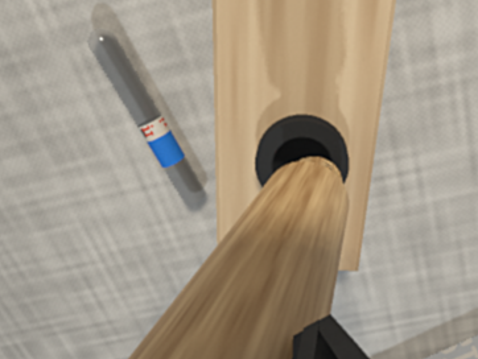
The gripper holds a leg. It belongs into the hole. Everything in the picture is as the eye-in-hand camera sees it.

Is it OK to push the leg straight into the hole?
No. Tilt the leg's rear end 9° to the right and 10° further from the camera, pivoting on its tip. Shift the leg 3.7 mm to the left and 4.0 mm nearer to the camera. Then slide it straight in.
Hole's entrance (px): (302, 165)
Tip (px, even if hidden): (315, 182)
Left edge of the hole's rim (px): (272, 166)
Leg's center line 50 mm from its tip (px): (276, 267)
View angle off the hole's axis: 25°
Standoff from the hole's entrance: 2.7 mm
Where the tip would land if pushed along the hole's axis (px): (314, 178)
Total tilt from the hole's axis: 13°
